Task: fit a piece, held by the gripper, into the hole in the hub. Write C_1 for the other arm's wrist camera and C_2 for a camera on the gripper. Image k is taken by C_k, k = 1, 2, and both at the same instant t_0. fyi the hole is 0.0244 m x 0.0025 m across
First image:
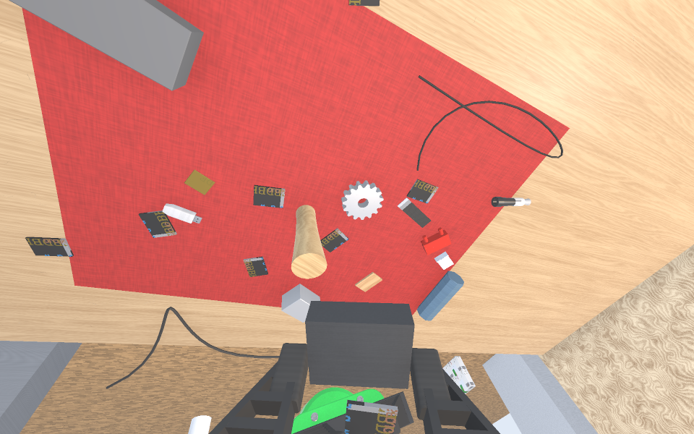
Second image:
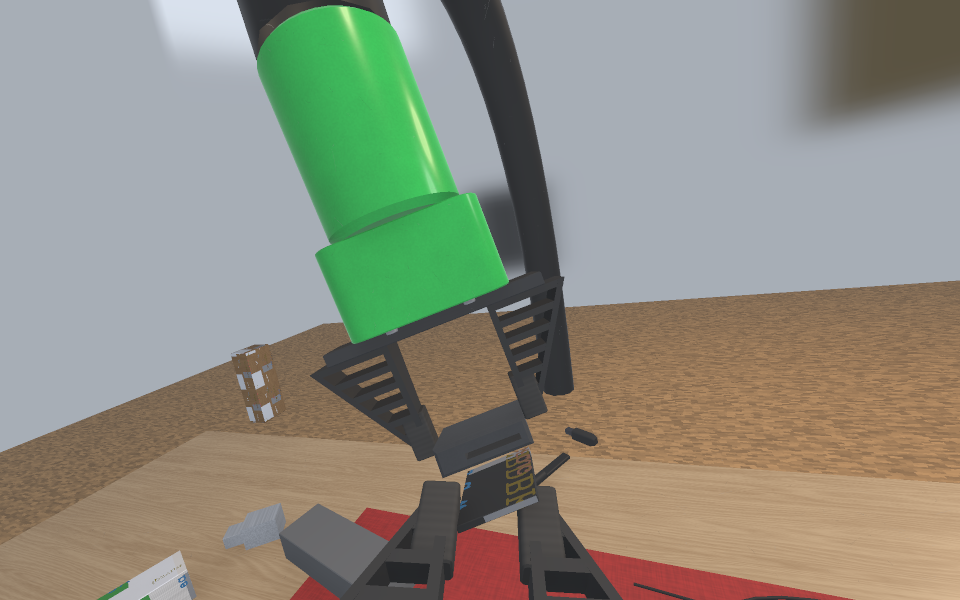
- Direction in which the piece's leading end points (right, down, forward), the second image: [0.07, 0.01, 1.00]
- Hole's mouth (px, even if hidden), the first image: (368,374)
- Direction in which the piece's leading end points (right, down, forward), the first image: [0.05, -0.92, -0.39]
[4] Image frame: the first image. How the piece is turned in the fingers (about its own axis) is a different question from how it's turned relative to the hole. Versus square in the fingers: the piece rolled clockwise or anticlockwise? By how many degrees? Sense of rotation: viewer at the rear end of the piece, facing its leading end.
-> Anticlockwise, 25°
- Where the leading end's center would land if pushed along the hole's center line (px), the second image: (498,444)
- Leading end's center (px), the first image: (372,405)
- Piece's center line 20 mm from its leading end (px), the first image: (368,430)
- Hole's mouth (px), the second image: (493,446)
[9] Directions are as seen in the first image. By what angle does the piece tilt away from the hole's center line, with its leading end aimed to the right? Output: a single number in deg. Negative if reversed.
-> 3
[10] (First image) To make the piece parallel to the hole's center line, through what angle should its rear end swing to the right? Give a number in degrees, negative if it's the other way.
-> 3
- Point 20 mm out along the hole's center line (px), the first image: (367,405)
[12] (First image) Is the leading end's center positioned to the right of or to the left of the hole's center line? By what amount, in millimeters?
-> Right, 2.4 mm
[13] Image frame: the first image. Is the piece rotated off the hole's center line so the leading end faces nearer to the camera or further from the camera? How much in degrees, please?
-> Nearer, 3°
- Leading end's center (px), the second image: (499,461)
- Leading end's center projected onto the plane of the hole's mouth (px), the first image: (373,375)
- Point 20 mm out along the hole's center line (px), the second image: (493,464)
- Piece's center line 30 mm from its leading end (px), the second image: (497,510)
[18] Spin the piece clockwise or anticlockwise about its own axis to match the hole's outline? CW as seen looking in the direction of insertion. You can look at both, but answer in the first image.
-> Clockwise
